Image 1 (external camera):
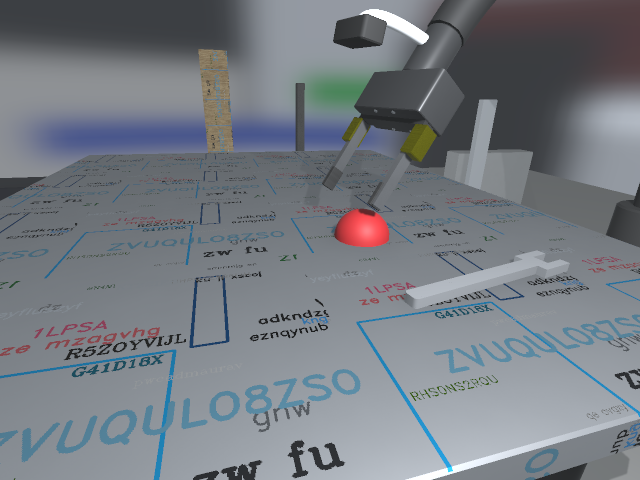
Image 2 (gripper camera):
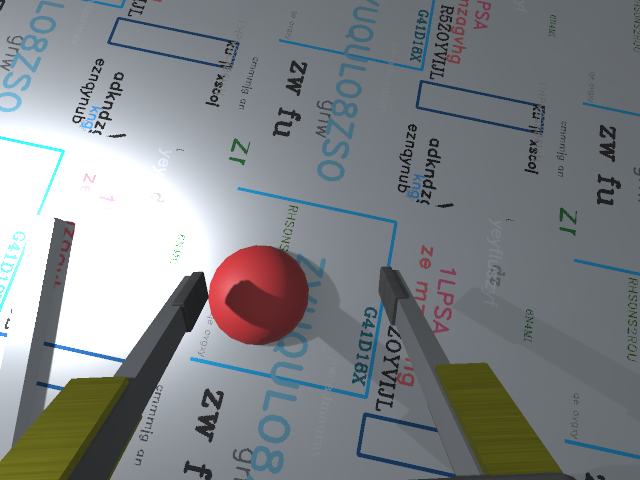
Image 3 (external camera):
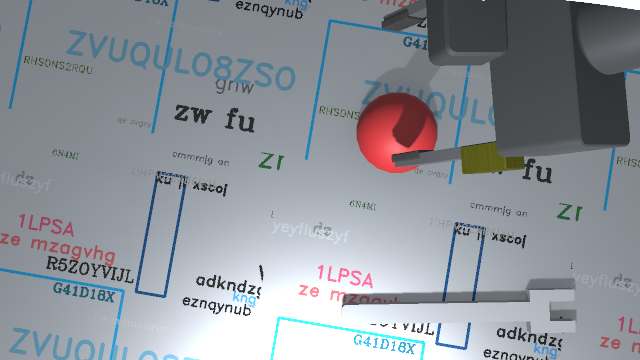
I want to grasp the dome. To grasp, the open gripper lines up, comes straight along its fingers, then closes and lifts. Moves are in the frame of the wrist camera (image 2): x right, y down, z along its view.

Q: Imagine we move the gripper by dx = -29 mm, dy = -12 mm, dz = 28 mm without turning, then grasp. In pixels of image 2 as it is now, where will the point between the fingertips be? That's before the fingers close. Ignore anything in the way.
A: (254, 258)

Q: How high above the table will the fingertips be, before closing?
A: 20 mm

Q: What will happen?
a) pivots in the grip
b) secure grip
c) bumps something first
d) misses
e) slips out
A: e
